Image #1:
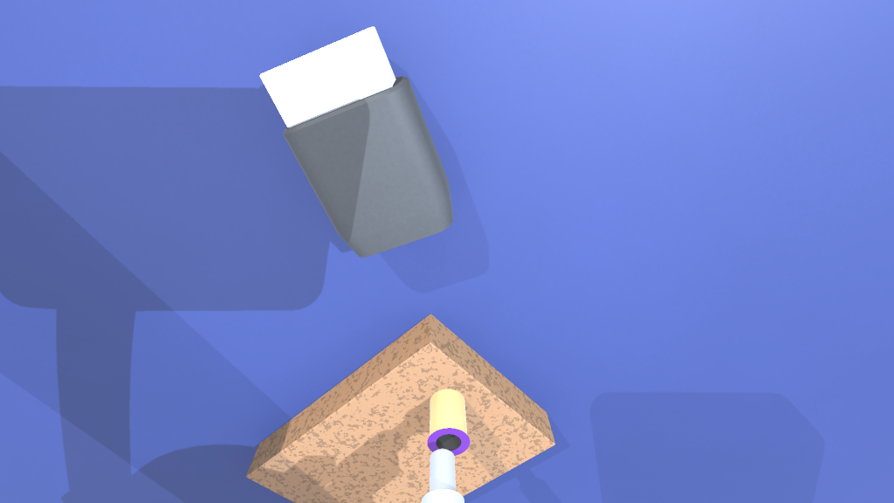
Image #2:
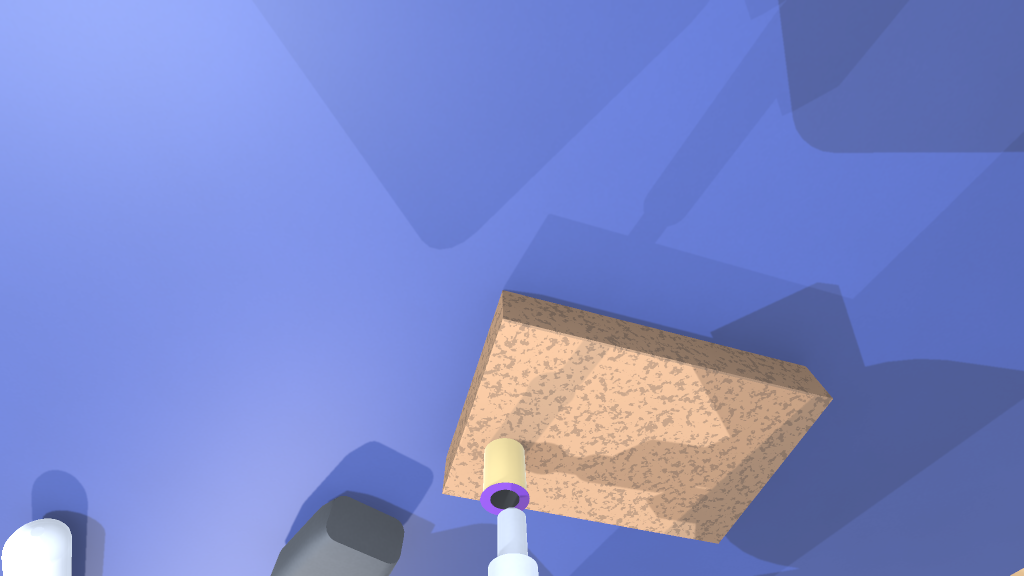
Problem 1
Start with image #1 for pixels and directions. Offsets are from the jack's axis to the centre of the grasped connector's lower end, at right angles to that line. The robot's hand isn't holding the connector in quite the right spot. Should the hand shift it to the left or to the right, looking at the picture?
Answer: It should shift it to the right.
